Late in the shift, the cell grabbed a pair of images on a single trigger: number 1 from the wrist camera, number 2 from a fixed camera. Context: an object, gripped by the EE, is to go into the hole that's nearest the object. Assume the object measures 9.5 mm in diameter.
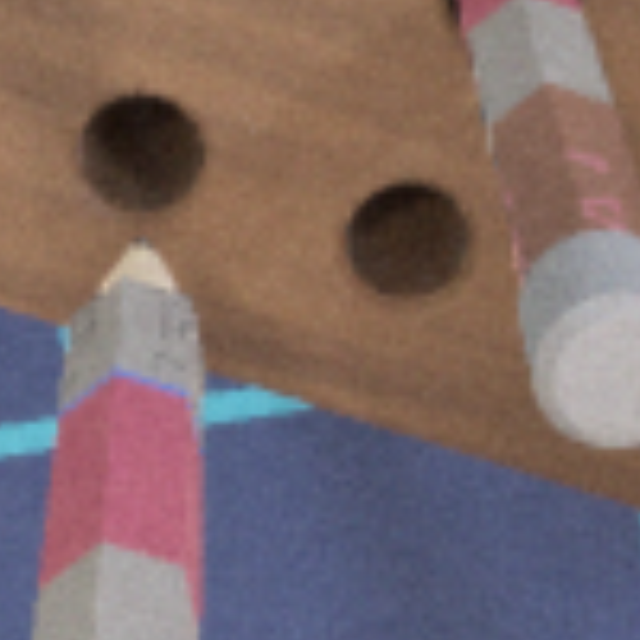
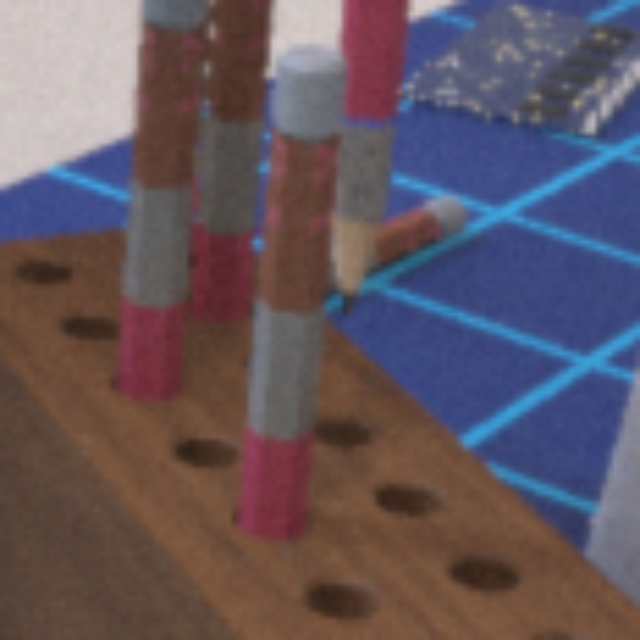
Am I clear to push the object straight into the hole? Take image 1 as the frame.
Not yet. Shift the object 1 mm left and 1 mm farther from the camera. Then slide it straight in.
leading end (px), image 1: (142, 242)
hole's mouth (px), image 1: (140, 157)
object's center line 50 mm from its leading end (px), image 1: (121, 578)
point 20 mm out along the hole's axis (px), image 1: (133, 257)
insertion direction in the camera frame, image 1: [0.00, -0.42, 0.91]
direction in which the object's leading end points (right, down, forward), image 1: [0.00, -0.42, 0.91]
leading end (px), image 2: (346, 315)
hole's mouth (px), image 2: (341, 429)
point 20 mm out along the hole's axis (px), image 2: (353, 308)
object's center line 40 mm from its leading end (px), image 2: (371, 60)
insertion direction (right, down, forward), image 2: [-0.09, 0.92, 0.38]
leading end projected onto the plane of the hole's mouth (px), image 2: (335, 428)
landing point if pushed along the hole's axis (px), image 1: (148, 149)
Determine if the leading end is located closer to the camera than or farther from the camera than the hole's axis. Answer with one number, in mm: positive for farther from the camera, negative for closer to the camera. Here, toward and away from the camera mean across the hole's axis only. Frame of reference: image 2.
0
